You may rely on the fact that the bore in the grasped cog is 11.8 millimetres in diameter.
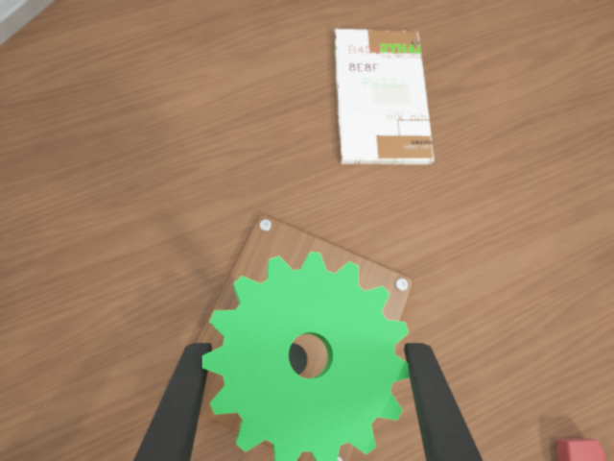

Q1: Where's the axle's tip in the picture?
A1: (291, 359)

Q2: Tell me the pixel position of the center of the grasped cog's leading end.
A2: (306, 356)

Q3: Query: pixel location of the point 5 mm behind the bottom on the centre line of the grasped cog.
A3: (309, 355)

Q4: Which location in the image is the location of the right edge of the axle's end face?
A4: (307, 359)

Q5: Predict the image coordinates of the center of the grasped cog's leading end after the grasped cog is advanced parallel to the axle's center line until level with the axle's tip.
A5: (301, 360)

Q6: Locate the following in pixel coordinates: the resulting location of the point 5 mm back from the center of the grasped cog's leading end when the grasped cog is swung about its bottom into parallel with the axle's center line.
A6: (307, 355)

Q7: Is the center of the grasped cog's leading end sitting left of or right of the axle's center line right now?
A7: right

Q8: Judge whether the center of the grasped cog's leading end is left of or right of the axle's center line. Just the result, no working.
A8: right

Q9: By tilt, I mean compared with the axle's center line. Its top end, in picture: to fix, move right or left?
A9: left

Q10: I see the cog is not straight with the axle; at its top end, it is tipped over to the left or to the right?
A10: It is tipped to the right.

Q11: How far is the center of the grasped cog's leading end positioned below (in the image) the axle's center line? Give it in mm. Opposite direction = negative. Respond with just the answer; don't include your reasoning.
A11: 0.2

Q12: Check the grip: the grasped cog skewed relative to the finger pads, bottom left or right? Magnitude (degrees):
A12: left, 9°
